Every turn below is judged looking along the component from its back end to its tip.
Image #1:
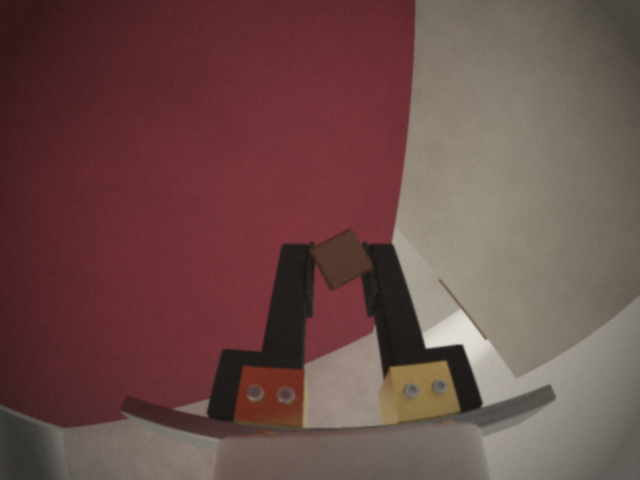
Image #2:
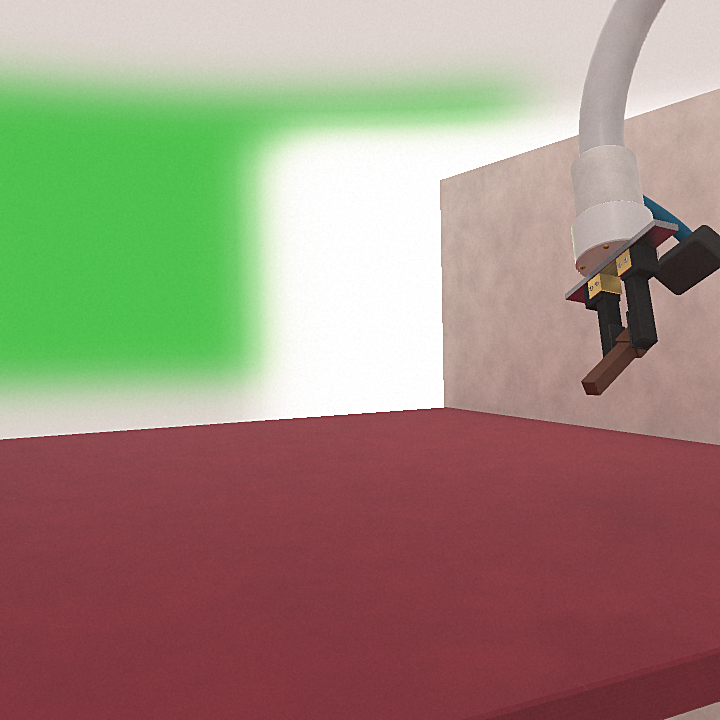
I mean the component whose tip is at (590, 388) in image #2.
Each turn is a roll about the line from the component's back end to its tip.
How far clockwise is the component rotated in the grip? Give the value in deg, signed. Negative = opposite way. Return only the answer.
-28
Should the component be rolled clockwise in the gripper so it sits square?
yes
